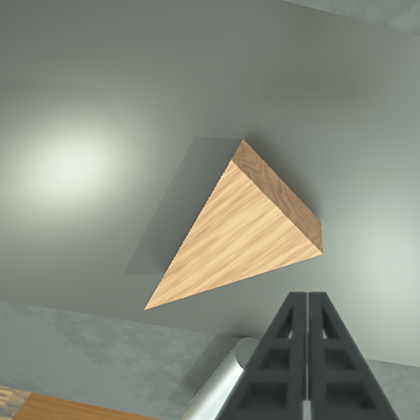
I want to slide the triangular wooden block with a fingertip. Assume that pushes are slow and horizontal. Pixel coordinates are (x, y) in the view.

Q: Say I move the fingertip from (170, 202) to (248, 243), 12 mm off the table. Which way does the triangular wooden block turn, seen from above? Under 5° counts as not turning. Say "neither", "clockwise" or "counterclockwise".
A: counterclockwise

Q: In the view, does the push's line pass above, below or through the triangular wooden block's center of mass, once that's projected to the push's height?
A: Below it

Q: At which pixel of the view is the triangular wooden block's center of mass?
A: (235, 230)

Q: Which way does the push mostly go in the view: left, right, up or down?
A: right
